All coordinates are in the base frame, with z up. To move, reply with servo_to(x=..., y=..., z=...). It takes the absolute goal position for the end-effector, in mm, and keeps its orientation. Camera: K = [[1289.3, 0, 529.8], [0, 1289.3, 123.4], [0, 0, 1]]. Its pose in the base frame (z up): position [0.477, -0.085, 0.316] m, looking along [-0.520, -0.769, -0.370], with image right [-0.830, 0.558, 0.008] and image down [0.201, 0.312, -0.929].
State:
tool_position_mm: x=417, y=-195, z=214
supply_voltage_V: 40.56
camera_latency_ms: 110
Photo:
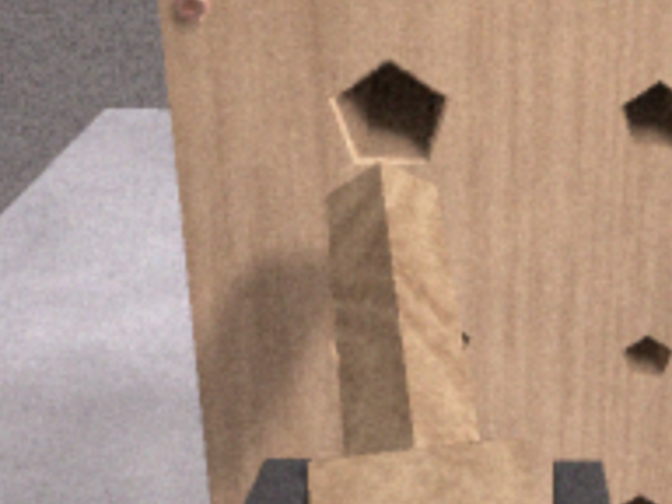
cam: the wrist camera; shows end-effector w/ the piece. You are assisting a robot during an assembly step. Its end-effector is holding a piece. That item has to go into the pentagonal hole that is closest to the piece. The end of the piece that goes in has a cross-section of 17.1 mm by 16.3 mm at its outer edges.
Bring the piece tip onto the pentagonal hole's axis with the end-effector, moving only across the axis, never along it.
servo_to(x=417, y=-195, z=221)
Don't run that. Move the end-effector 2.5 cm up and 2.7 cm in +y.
servo_to(x=417, y=-168, z=239)
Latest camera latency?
110 ms
